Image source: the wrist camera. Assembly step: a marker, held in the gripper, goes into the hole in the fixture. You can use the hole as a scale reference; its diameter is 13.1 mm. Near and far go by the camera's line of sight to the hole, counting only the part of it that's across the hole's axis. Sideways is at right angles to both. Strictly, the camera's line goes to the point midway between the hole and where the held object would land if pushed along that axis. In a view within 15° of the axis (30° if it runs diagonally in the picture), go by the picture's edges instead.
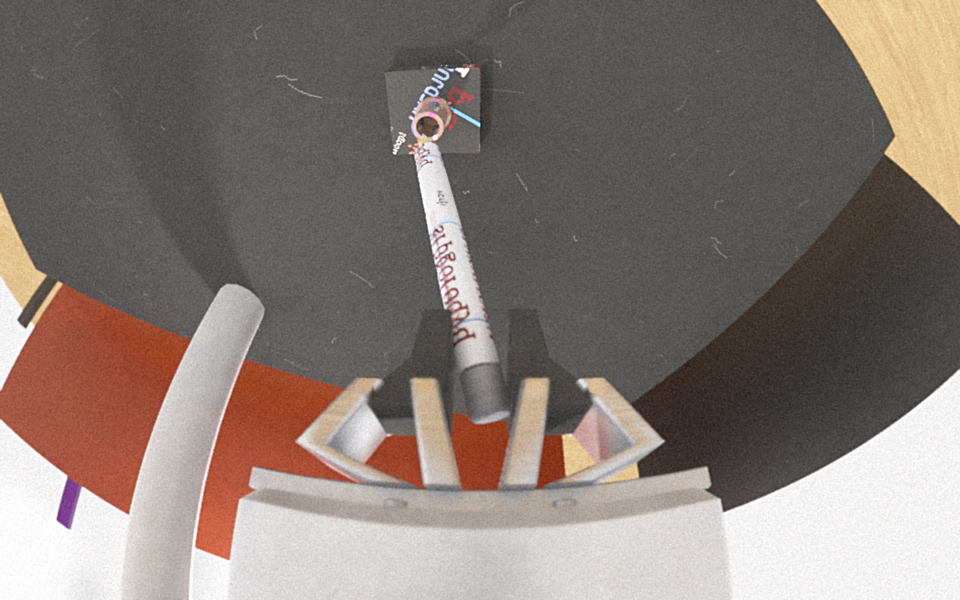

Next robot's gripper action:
Swing the marker's rear end 17 deg to the left and 2 deg nearer to the camera, pivoting on its leading end. Shift the marker 1 mm nearer to the camera. Then slide it straight in.
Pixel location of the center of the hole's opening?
(427, 126)
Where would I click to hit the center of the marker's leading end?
(423, 135)
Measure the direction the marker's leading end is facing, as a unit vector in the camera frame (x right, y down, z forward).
[-0.23, -0.82, 0.53]
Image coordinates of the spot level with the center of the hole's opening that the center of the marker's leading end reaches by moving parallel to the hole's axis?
(426, 128)
